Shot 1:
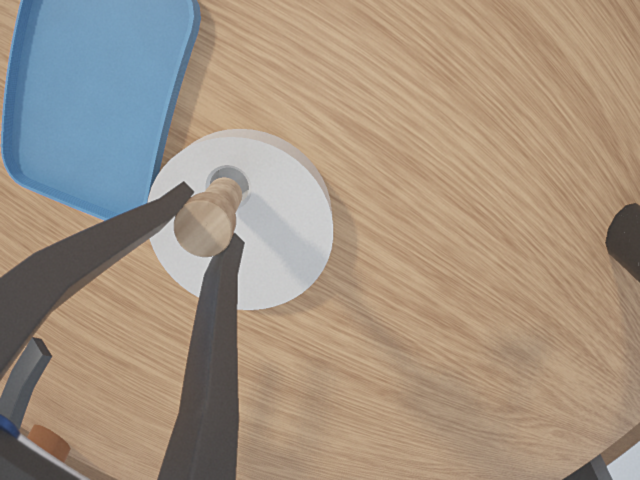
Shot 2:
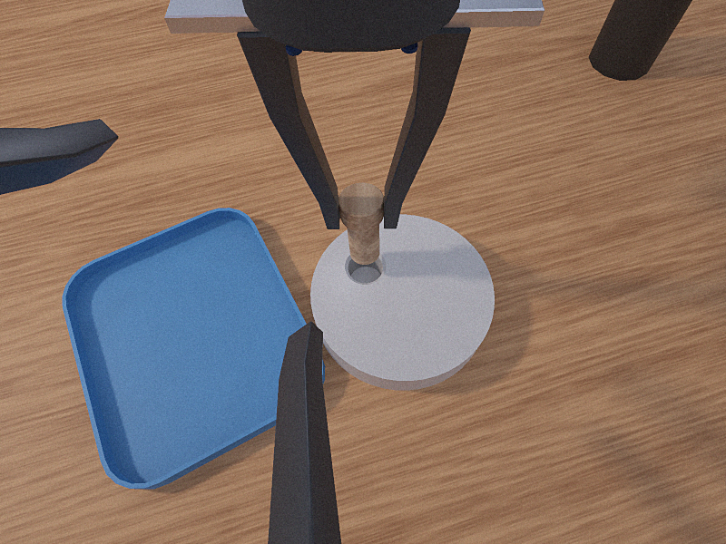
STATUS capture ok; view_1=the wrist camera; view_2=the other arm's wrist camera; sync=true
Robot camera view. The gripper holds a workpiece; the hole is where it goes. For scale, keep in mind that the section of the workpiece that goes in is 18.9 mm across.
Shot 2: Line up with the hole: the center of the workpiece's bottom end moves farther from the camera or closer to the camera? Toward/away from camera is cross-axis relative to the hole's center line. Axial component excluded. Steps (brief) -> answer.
Shot 2: tip at (365, 254), hole at (365, 266)
Shot 1: tip at (225, 193), hole at (228, 188)
Let g be the gap along the axis, d the offset away from shot 2's camera, and s the offset to the right in shot 2
s ≈ 0.0 mm
In shot 2 it looks 7.6 mm out along the axis: 0.48 g + 0.88 d = 7.6
In shot 1 it looks 3.4 mm out along the axis: 0.41 g - 0.89 d + 0.19 s = 3.4
Solving: g = 12.4 mm, d = 1.9 mm
=> Closer

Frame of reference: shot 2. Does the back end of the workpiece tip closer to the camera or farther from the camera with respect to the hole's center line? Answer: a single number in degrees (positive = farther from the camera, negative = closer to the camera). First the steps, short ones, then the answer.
Tip at (365, 254)
50 mm back along its center line: (361, 200)
If it were straight, that would be at (363, 207)
The difference has a component of 7.1 px farther from the camera
At about 1.52 px/mm, that's 7.1 / 1.52 = 4.7 mm
Its back end leans asin(4.7 / 50) = 5° that way, so its tip points closer to the camera
=> 5
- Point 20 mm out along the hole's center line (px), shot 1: (219, 201)
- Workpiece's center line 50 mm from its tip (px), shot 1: (202, 228)
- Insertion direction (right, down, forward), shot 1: [-0.01, -0.47, 0.88]
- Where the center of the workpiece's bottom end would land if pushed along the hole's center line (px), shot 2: (365, 263)
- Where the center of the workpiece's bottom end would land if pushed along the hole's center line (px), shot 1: (230, 185)
